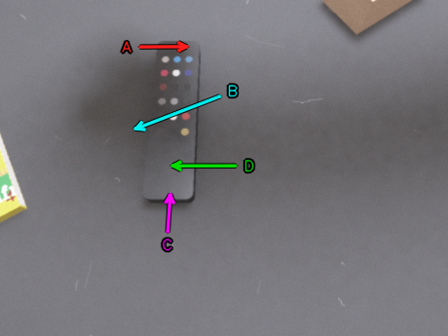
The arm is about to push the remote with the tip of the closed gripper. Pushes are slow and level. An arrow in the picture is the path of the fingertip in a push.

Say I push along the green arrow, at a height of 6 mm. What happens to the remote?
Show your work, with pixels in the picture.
The push goes from (235, 165) to (172, 165).
In the picture, it goes mostly left.
The center of mass is at (174, 116).
The push's line passes below the center of mass.
Pushing left, below the center of mass, turns it clockwise.
Answer: It slides, and turns clockwise by about 20° (seen from above).
